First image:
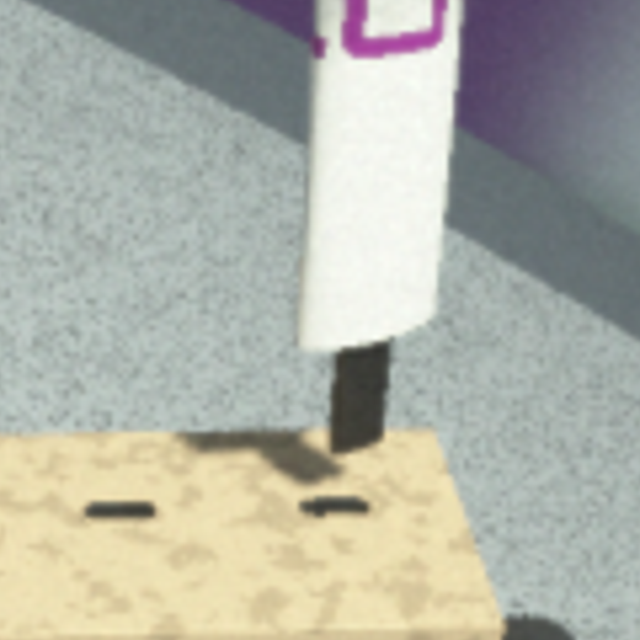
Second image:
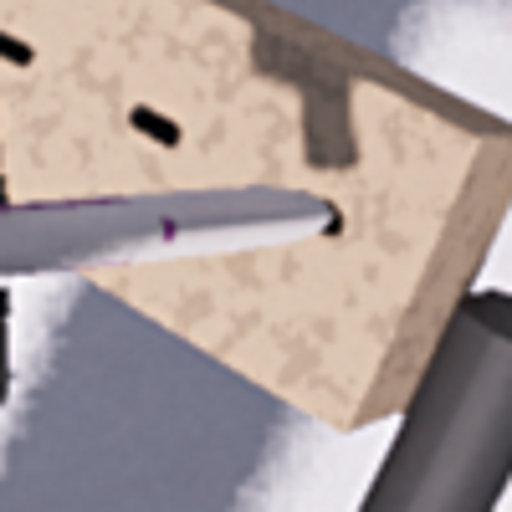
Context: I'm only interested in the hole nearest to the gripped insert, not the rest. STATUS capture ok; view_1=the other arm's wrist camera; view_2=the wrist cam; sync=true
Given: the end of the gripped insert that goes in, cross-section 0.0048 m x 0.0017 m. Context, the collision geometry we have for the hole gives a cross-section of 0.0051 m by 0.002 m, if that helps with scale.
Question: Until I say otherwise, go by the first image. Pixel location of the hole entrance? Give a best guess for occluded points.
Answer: (335, 506)

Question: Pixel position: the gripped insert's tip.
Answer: (354, 444)

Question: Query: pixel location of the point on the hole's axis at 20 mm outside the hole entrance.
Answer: (356, 263)

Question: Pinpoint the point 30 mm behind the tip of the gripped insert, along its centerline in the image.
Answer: (386, 55)

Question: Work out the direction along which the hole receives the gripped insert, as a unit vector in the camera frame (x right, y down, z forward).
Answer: [0.02, 0.80, 0.60]

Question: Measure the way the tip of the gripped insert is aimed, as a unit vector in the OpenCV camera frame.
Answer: [0.02, 0.80, 0.60]

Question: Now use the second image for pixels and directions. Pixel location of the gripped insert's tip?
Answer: (309, 210)

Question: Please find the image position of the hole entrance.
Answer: (315, 213)

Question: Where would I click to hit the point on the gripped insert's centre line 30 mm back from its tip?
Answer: (96, 231)

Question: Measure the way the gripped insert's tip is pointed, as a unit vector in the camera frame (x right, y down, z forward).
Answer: [0.66, -0.04, 0.75]

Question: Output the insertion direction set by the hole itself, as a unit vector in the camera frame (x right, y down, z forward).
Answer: [0.66, -0.04, 0.75]

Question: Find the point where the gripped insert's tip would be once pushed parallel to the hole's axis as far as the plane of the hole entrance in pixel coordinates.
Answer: (335, 207)

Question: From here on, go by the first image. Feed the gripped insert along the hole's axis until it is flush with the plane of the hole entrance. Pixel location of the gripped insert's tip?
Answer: (349, 497)

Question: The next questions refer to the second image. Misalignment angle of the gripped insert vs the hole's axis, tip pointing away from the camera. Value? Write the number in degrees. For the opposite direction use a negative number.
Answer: 0

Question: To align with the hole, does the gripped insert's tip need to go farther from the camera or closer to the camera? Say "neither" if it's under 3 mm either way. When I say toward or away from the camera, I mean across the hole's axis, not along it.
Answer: neither

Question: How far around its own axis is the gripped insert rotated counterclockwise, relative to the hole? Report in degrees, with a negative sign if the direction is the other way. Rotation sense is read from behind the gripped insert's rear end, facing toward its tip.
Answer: +28

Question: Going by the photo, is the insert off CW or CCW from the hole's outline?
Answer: It's off 28° CCW.

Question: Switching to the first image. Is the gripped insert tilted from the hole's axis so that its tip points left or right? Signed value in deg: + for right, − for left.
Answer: 0
